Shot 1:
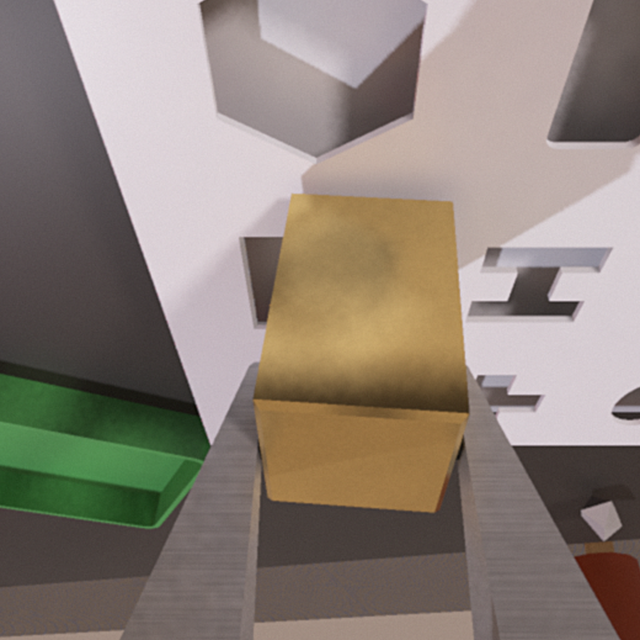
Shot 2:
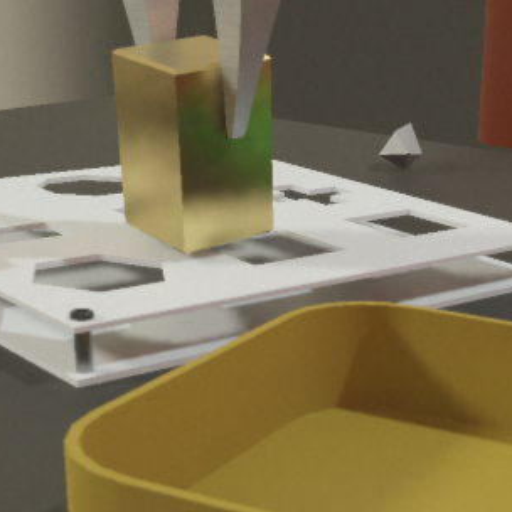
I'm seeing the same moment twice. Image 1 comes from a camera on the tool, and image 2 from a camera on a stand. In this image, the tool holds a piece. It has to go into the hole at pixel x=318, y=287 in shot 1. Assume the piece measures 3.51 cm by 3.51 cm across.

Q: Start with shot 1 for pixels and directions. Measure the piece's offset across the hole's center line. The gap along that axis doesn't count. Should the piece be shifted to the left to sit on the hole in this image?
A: Yes
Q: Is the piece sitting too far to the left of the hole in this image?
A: No
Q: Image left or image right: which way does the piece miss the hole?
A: Image right
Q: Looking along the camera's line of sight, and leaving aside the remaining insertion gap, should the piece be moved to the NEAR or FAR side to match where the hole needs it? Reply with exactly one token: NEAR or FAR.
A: FAR
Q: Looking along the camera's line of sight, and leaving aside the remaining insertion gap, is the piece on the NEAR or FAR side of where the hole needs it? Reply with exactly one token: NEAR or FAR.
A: NEAR
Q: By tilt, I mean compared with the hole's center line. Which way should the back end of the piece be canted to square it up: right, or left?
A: It should be canted right.
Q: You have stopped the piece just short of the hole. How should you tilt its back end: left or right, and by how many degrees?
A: Right, 4.3°
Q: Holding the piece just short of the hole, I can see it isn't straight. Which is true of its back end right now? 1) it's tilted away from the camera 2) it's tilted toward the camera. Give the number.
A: 2
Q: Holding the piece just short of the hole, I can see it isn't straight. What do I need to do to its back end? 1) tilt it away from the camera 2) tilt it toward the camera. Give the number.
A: 1
